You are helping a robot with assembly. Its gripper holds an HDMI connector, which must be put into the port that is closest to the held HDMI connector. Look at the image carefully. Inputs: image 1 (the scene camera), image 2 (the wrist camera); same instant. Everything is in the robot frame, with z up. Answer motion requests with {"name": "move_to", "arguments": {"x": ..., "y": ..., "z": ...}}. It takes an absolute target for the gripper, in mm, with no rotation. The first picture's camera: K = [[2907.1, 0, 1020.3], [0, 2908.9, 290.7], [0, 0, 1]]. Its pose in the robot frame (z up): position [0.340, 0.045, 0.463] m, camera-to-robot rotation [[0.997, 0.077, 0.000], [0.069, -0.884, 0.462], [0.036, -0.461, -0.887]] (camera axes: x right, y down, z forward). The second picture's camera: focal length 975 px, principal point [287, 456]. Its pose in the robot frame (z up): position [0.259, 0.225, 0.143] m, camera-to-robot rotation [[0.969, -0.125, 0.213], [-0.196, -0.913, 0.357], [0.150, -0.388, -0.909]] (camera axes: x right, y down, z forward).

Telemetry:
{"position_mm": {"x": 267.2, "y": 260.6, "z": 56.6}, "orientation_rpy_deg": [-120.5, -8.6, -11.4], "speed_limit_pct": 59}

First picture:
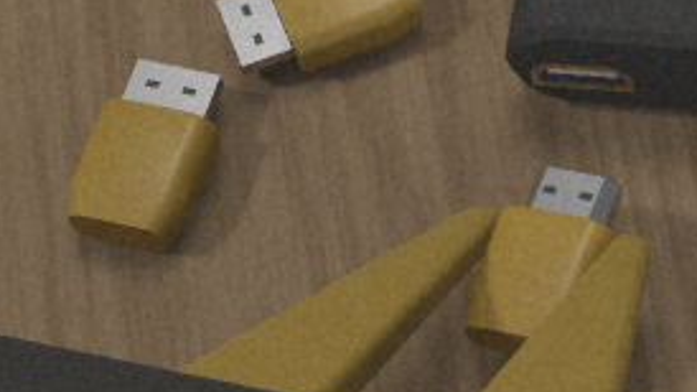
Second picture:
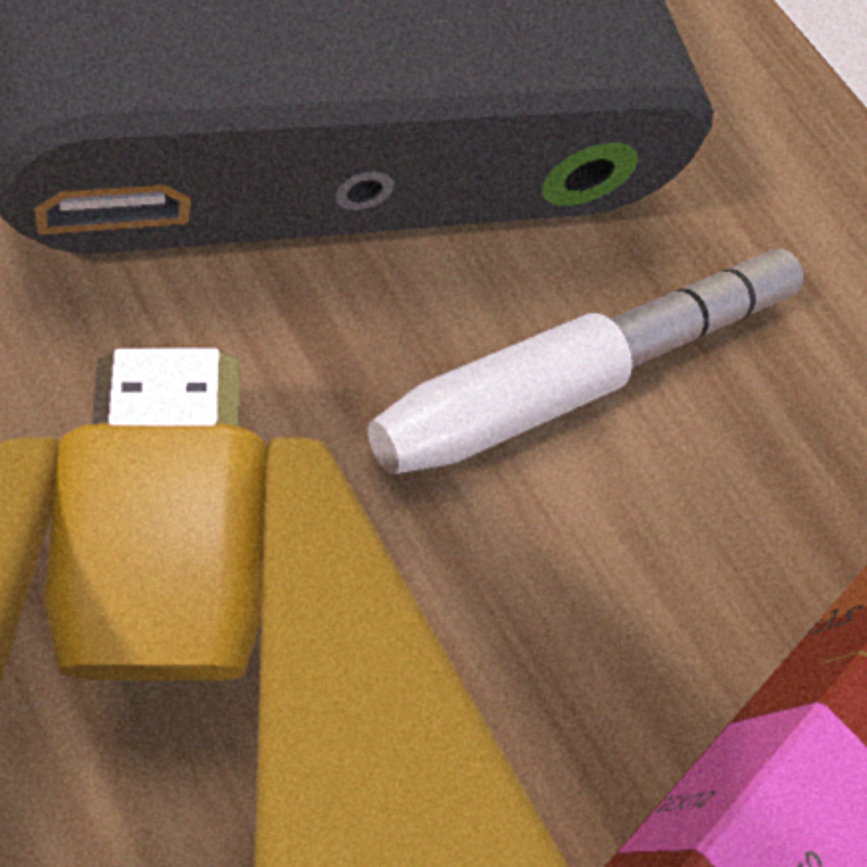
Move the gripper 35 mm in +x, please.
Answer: {"name": "move_to", "arguments": {"x": 302.2, "y": 260.6, "z": 56.6}}

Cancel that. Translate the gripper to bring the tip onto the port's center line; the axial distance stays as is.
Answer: {"name": "move_to", "arguments": {"x": 264.4, "y": 260.6, "z": 54.3}}
